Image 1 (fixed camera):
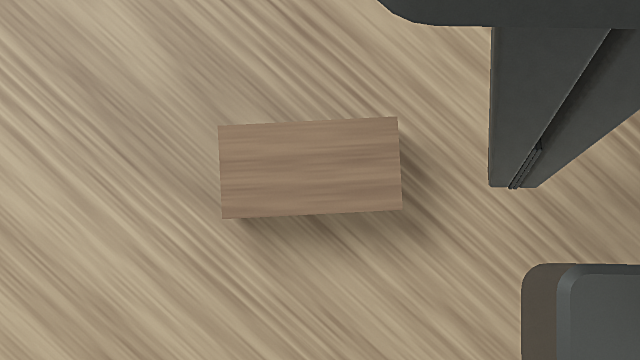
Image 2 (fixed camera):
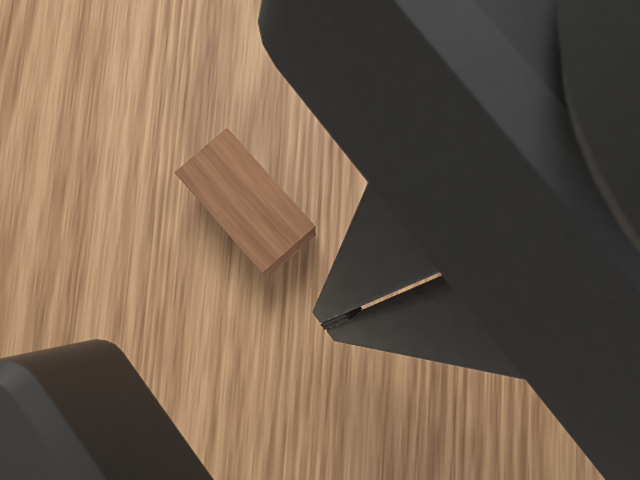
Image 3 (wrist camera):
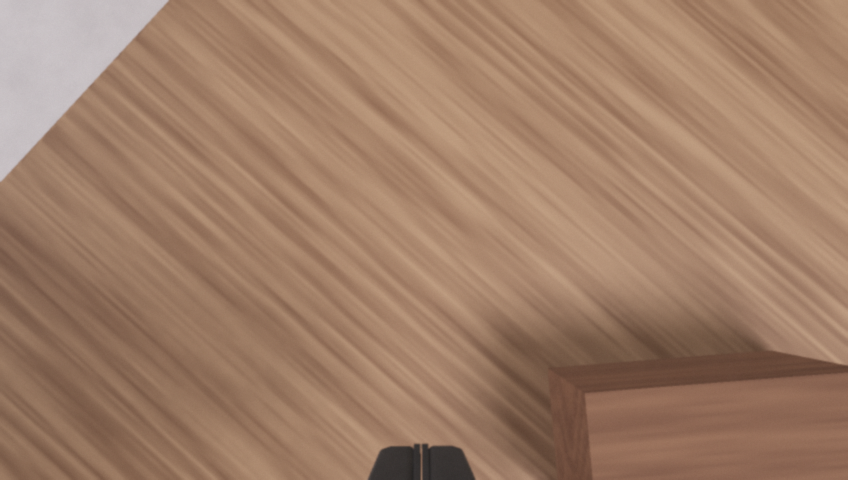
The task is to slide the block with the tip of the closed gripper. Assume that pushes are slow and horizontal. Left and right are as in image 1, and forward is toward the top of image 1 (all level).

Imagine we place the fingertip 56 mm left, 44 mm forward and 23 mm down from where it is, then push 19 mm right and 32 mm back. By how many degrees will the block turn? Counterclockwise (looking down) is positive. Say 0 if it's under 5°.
-20
